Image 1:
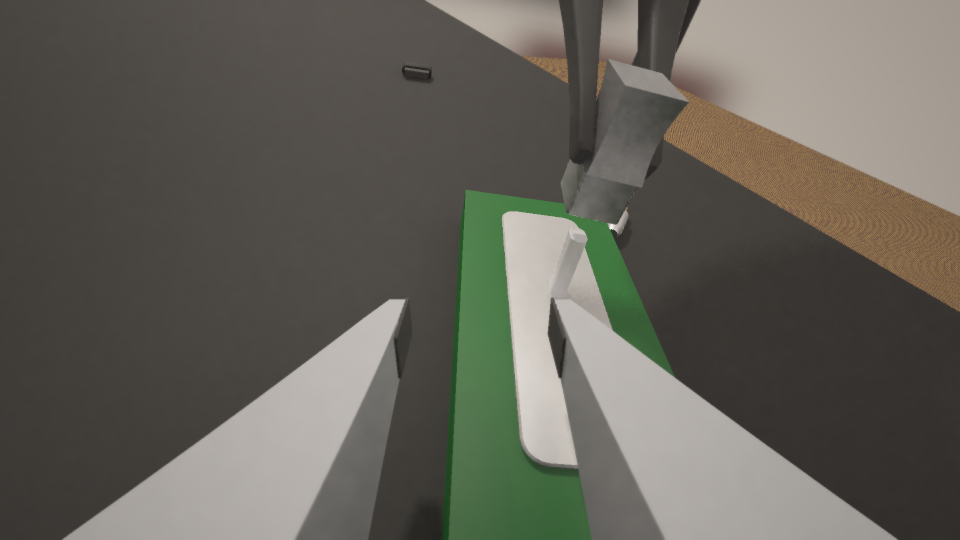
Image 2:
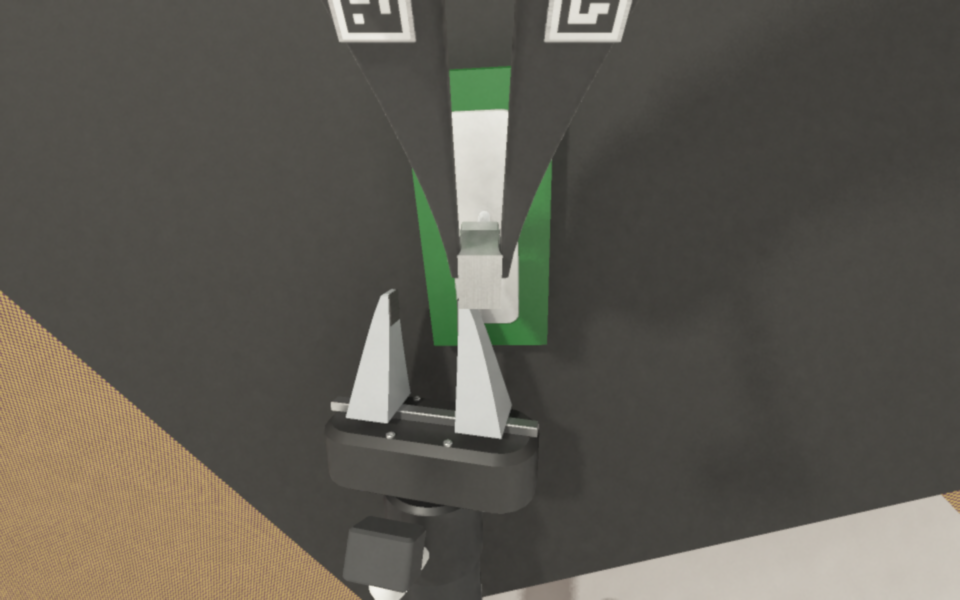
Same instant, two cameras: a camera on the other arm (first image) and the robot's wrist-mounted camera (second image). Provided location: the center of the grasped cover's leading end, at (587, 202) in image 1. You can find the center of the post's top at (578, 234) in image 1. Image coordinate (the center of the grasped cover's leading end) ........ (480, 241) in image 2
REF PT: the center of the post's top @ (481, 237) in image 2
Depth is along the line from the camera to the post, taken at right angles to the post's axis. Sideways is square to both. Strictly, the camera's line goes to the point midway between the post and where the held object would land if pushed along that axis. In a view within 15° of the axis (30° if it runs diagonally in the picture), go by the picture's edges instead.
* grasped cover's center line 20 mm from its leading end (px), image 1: (613, 147)
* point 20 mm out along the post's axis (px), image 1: (597, 182)
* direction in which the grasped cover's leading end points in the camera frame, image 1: [-0.22, 0.73, 0.65]
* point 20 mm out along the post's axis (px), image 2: (478, 253)
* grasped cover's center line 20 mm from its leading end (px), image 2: (480, 260)
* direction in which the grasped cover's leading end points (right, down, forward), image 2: [0.00, -0.52, 0.85]
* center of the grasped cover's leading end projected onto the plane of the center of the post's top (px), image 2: (481, 232)
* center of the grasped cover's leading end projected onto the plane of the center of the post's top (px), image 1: (577, 231)
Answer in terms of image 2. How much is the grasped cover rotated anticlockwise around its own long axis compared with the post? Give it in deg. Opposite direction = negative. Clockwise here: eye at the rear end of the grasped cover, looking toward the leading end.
-3.1
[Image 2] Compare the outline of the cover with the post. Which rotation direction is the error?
Clockwise
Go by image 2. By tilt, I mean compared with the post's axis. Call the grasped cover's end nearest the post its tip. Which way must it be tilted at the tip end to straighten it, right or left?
right
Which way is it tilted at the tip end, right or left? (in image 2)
left
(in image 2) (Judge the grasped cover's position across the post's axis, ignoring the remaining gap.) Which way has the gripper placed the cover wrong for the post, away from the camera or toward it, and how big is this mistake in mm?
Toward the camera, 2.2 mm.
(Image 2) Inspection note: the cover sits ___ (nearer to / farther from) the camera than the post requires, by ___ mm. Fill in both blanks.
Nearer to, 2.2 mm
